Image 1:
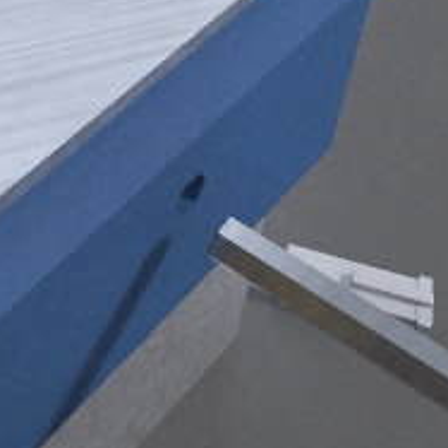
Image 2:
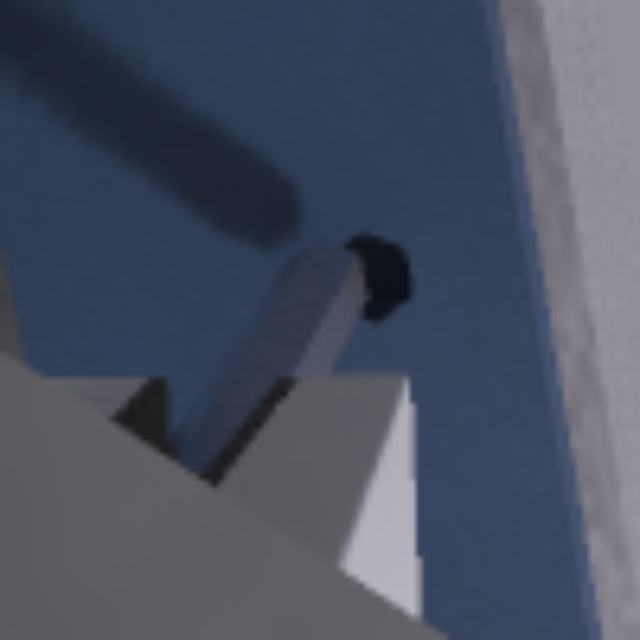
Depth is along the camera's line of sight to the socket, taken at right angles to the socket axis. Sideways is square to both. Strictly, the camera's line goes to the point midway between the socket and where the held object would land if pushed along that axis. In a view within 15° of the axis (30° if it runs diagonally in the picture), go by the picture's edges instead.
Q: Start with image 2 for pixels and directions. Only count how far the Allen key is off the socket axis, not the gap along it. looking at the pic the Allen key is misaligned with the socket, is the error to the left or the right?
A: to the left

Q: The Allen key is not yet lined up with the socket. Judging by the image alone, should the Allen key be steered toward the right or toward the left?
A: Toward the right

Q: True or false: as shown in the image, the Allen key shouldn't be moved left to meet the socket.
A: True

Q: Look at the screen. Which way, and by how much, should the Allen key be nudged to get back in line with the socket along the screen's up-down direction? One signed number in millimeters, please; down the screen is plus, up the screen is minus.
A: +0.7 mm

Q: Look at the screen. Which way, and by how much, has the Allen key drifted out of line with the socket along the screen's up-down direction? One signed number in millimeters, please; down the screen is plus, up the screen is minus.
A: -0.7 mm

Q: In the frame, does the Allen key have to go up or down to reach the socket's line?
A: It has to go down in the frame.

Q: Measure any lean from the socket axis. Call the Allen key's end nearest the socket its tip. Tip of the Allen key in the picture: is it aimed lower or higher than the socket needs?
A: higher
